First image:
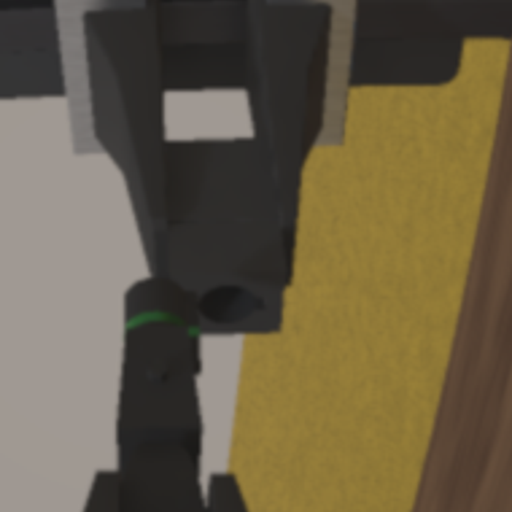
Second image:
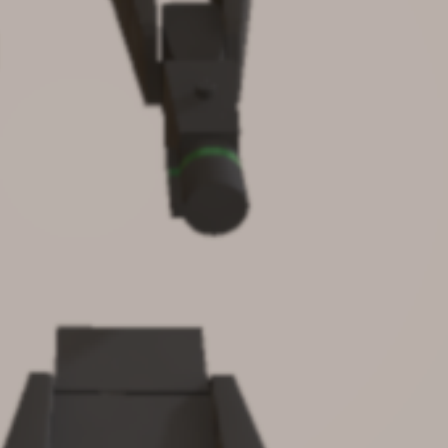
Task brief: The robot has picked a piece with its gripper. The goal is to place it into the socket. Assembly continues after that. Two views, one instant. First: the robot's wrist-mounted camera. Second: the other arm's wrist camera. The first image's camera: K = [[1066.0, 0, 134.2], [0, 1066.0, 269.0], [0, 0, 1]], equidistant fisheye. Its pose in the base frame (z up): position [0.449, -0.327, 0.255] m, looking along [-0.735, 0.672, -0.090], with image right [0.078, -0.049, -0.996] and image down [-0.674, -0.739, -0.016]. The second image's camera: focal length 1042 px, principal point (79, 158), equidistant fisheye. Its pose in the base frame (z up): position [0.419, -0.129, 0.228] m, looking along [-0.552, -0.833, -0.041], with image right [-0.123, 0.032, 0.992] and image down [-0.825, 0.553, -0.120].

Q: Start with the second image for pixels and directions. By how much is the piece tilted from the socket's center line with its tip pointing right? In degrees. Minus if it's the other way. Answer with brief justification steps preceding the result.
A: Tip at (216, 210)
50 mm back along its center line: (185, 27)
If it were straight, that would be at (187, 28)
The difference has a component of 1.8 px left
At about 6.05 px/mm, that's 1.8 / 6.05 = 0.3 mm
Its tail end leans asin(0.3 / 50) = 0° that way
=> 0
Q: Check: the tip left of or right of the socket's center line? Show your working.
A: Tip at (216, 210), socket at (127, 369)
Gap along the axis ≈ 11.9 mm
Pushed straight in, it lands at (225, 272)
Its miss has a component of 105.3 px right
Scale that way ≈ 8.34 px/mm
Offset = 105.3 / 8.34 = 12.6 mm
=> right
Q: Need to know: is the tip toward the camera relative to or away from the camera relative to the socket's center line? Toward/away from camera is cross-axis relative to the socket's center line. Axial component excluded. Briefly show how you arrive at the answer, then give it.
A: The second image: tip at (216, 210), socket at (127, 369)
The first image: tip at (155, 297), socket at (227, 304)
Let g be the gap along the axis, d the offset away from the second image's camera, and s the offset to the right in the second image
s ≈ 12.6 mm
In the second image it looks 19.3 mm out along the axis: 0.71 g - 0.7 d + 0.05 s = 19.3
In the first image it looks -1.8 mm out along the axis: 0.76 g + 0.64 d - 0.12 s = -1.8
Solving: g = 11.9 mm, d = -14.6 mm
=> toward
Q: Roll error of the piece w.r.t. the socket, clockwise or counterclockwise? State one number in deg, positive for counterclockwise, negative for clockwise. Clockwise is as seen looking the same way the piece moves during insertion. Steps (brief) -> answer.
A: Across its tip, its midline runs from (178, 211) to (253, 209)
Matched to the socket, that would run from (178, 210) to (253, 211)
So it's rolled about 2° clockwise
=> -2
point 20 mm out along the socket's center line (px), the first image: (235, 411)
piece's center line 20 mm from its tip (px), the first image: (158, 418)
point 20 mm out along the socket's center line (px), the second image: (124, 267)
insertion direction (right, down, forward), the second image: [-0.02, 0.56, -0.83]
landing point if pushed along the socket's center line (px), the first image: (154, 234)
